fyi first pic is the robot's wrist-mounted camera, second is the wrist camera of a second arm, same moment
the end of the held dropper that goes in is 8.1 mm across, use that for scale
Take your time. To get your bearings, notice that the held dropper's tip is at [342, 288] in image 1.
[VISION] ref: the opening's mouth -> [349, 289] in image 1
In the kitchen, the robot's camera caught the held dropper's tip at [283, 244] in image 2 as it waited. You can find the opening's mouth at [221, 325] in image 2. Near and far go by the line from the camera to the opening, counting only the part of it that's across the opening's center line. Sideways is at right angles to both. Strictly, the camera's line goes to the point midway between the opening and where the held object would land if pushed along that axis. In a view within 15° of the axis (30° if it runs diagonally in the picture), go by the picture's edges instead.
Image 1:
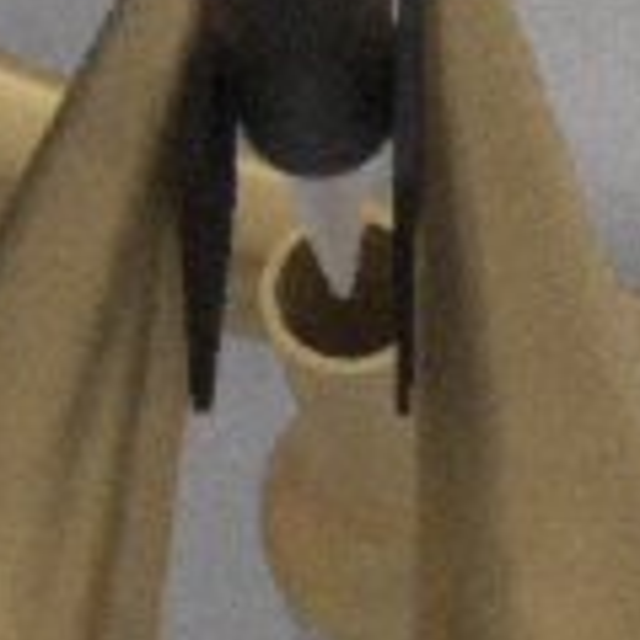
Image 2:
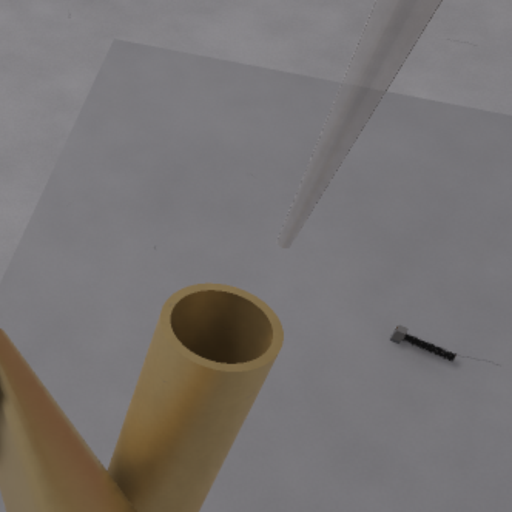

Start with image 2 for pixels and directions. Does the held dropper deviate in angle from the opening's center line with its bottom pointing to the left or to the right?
Left

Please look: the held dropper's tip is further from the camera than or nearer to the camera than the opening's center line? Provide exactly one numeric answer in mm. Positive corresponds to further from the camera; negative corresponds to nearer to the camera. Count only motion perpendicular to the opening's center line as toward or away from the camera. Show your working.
Image 2: bottom at [283, 244], opening at [221, 325]
Image 1: bottom at [342, 288], opening at [349, 289]
Let g be the gap along the axis, d the offset away from image 2's camera, and s the offset to the right in image 2
s ≈ 2.8 mm
In image 2 it looks 11.4 mm out along the axis: 0.7 g + 0.71 d - 0.01 s = 11.4
In image 1 it looks 0.2 mm out along the axis: 0.38 g - 0.81 d - 0.45 s = 0.2
Solving: g = 12.3 mm, d = 4.0 mm
=> 4.0

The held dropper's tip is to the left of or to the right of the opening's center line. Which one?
Right

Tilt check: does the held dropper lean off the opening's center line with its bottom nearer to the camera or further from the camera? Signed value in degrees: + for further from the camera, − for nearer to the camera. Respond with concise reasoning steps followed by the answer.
If it were straight, the held dropper would be seen about 50° from end-on
It's seen about 58° from end-on
Its rear end leans 58 - 50 = 8° further from the camera, so its bottom points nearer to the camera
=> -8

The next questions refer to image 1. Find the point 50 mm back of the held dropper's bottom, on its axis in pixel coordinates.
[317, 103]

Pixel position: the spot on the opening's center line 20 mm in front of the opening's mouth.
[324, 194]

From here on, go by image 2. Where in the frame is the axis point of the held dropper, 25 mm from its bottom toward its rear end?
[384, 47]

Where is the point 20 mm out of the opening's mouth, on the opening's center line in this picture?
[270, 207]

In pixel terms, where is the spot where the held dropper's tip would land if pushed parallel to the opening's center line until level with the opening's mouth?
[252, 313]

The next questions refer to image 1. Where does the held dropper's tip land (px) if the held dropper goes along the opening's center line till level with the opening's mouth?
[357, 343]

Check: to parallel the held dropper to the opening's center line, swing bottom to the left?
No

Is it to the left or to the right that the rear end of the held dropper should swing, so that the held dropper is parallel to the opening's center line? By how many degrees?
Left, 2 degrees

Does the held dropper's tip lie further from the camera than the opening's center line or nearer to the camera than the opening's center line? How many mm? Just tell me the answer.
Nearer, 4.9 mm

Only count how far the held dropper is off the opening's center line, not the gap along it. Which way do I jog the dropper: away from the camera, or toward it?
away
